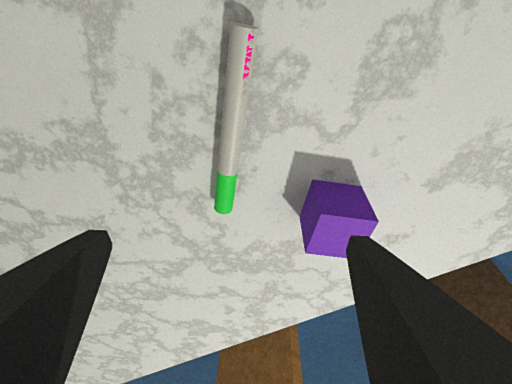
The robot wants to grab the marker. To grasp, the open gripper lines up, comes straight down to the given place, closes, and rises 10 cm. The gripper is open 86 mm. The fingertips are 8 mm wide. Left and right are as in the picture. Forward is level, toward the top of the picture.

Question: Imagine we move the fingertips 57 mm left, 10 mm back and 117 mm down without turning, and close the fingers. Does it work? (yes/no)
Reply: no

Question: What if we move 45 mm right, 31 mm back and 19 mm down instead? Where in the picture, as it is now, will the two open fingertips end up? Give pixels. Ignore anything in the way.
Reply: (240, 254) and (419, 258)

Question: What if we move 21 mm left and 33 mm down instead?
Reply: (95, 183) and (283, 188)

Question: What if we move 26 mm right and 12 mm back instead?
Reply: (186, 259) and (409, 264)

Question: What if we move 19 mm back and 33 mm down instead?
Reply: (150, 214) and (324, 218)

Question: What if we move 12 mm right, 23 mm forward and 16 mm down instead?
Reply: (142, 160) and (384, 165)

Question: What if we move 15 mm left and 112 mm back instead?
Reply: (145, 364) and (286, 367)
